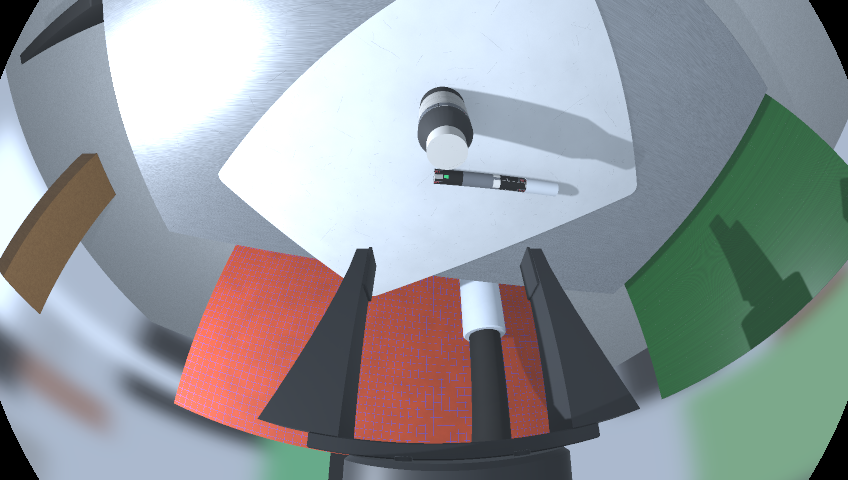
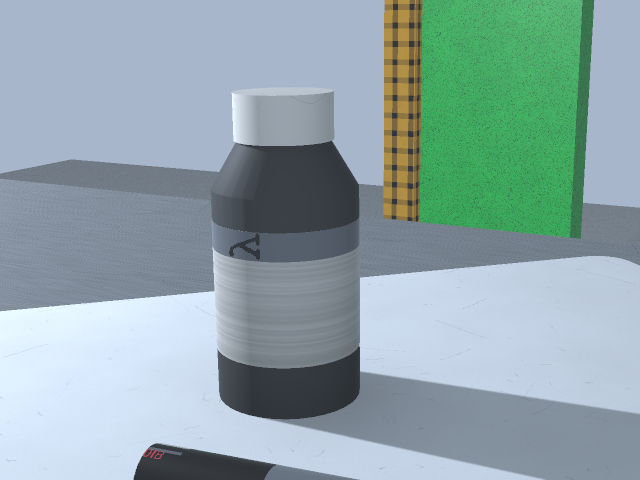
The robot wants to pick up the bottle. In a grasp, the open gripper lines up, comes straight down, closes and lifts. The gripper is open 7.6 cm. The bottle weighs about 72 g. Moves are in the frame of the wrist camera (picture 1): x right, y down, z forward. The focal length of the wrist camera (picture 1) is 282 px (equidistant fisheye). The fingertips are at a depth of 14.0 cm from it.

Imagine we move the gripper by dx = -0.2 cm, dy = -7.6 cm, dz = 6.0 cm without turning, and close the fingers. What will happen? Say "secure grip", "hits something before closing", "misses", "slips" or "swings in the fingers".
secure grip
